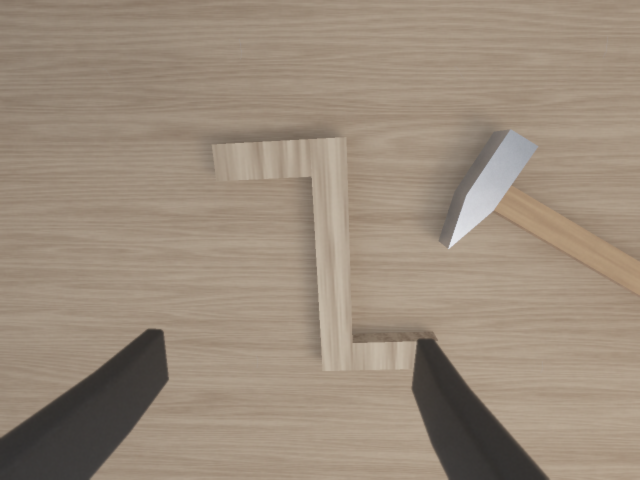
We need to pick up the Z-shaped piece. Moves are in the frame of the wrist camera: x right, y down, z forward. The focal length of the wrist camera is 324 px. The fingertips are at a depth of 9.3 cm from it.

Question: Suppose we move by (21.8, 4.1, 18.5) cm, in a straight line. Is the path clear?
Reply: No.

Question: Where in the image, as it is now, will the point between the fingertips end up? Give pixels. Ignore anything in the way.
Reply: (564, 328)

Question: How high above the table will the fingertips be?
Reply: -3.0 cm

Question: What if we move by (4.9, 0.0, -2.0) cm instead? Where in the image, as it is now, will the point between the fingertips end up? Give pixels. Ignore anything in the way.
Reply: (498, 393)

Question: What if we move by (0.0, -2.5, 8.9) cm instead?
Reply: (304, 257)

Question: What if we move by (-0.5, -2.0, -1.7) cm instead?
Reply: (258, 300)

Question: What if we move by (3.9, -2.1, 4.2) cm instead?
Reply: (393, 273)

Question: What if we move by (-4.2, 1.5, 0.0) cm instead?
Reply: (142, 412)

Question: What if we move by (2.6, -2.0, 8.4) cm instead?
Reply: (351, 266)

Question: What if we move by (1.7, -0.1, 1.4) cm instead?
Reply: (345, 341)

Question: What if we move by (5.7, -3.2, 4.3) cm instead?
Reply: (436, 246)
